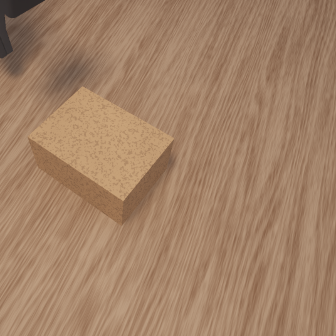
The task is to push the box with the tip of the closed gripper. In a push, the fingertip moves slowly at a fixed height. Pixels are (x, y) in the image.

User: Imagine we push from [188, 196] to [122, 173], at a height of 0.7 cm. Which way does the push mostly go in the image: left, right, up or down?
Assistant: left

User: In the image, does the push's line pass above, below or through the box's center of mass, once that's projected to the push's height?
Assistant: Through it

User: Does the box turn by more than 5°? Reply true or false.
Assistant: false
